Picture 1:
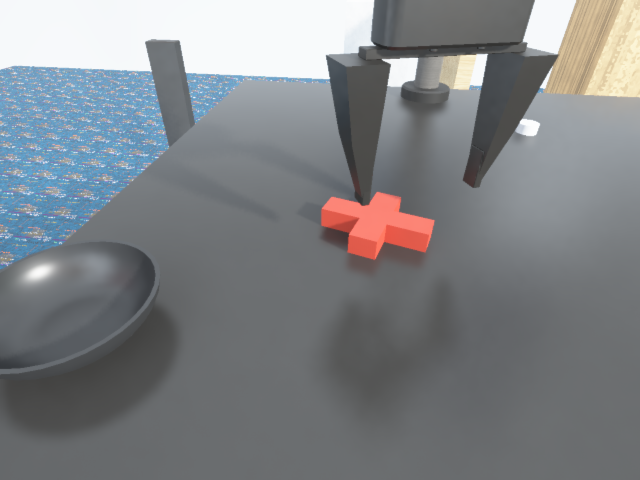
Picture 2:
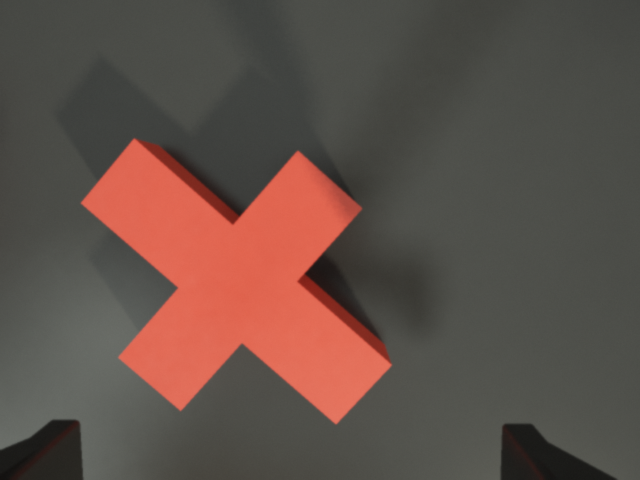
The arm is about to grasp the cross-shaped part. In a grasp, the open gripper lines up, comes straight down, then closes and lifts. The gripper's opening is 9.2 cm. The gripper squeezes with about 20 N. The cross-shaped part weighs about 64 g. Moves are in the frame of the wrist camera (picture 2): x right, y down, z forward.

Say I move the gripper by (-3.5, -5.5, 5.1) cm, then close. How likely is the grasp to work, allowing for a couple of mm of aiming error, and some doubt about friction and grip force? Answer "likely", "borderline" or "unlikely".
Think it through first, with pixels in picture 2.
Open fingertips: (54, 217) and (332, 216)
Their height above the table: 0.0 cm
Way in: a finger hits the cross-shaped part at (346, 194).
Answer: unlikely

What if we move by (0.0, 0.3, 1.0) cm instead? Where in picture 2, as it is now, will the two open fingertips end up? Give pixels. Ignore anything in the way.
(102, 446) and (484, 450)
